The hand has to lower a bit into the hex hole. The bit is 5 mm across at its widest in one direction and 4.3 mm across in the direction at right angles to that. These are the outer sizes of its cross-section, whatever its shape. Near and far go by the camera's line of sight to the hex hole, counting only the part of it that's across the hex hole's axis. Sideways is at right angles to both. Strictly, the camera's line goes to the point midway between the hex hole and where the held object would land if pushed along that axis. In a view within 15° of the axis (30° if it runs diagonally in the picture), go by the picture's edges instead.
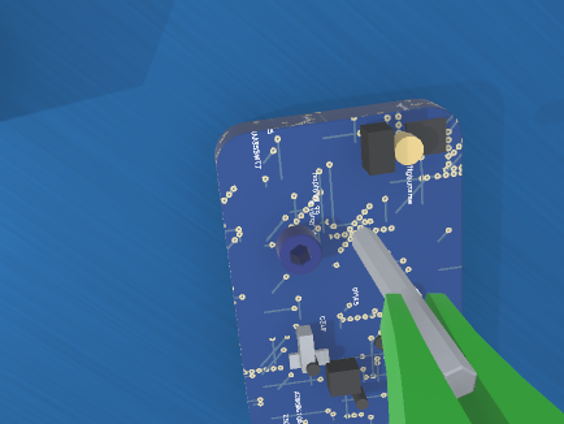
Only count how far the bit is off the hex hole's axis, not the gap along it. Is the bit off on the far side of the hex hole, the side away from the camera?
No
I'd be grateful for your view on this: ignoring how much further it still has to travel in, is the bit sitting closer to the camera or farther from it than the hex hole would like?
closer
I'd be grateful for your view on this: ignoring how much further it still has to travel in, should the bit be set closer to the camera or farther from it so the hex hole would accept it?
farther
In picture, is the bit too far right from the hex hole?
Yes
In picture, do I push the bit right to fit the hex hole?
No
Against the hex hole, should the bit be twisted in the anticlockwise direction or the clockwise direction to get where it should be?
anticlockwise
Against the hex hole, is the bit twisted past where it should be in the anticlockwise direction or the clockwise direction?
clockwise
